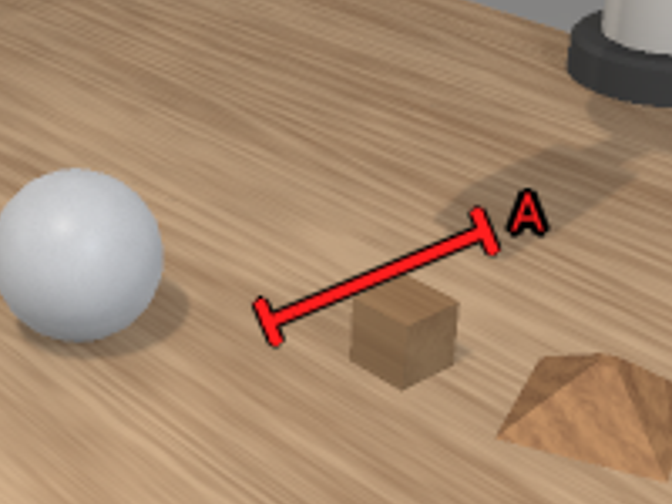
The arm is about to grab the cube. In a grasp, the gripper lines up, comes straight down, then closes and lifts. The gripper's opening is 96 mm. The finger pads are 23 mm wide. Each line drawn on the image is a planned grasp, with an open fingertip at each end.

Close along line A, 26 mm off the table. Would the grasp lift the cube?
No
